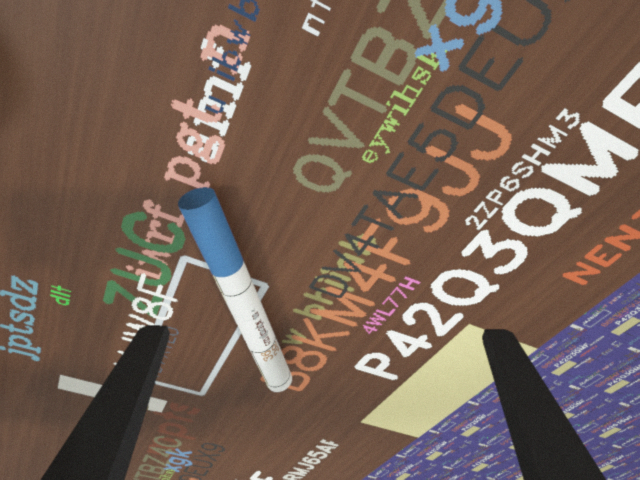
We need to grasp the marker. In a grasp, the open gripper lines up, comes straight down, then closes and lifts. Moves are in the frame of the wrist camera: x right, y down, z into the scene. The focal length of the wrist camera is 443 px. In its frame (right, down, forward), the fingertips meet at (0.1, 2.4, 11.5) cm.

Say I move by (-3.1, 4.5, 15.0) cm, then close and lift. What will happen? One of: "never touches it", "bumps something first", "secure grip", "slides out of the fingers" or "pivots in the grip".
secure grip
